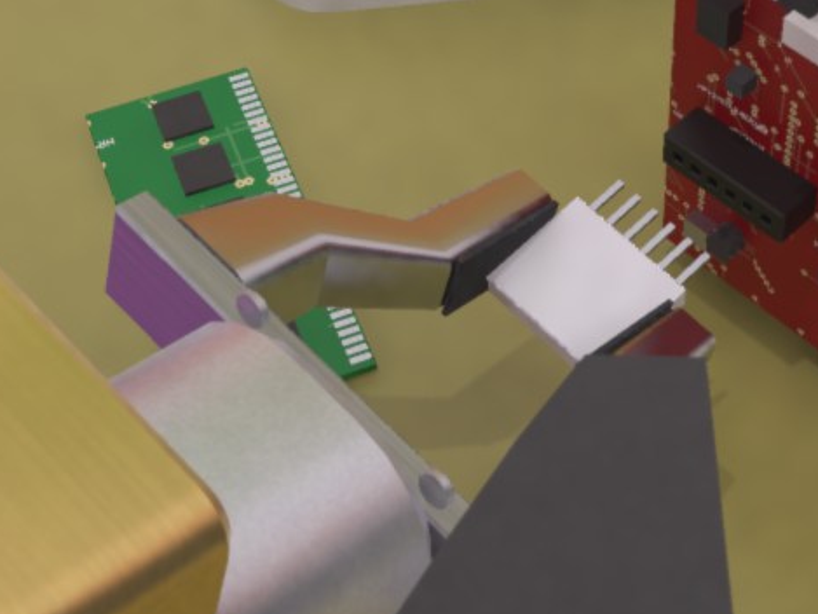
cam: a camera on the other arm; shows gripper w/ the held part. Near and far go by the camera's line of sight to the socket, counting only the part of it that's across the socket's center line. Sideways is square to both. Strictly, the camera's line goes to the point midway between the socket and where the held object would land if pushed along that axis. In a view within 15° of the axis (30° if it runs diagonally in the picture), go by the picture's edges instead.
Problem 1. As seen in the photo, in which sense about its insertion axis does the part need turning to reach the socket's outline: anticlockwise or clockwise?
anticlockwise

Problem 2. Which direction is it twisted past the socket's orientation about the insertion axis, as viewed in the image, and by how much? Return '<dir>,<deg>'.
clockwise,7

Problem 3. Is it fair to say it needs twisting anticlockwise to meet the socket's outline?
Yes

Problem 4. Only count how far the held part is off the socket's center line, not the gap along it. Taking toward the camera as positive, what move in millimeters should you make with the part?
-1.1 mm

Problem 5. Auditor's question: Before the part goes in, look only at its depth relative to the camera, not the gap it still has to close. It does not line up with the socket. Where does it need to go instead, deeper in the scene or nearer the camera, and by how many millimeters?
Deeper in the scene, 1.1 mm

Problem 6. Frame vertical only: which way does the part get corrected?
Toward the bottom

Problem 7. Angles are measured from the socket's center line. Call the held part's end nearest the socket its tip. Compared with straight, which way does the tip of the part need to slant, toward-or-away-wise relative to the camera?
Away from the camera

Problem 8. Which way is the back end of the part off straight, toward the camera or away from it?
Away from the camera, by 8°.

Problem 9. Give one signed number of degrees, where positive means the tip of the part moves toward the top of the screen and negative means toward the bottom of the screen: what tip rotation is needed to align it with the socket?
-3

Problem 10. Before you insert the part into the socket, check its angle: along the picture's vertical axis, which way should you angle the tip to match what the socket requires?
Down
